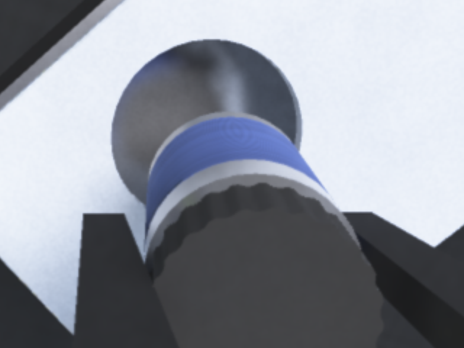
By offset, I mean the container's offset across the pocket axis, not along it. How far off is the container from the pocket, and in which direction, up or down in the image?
8.9 mm down

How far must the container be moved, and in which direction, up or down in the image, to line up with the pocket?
8.9 mm up

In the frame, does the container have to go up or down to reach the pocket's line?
It has to go up in the frame.

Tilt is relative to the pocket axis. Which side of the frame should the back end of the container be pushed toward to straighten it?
Right

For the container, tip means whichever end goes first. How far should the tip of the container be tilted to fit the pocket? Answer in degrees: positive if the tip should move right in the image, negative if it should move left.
-8°

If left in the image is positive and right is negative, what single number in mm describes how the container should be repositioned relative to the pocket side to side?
+3.4 mm

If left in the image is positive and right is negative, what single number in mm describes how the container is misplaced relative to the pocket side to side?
-3.4 mm
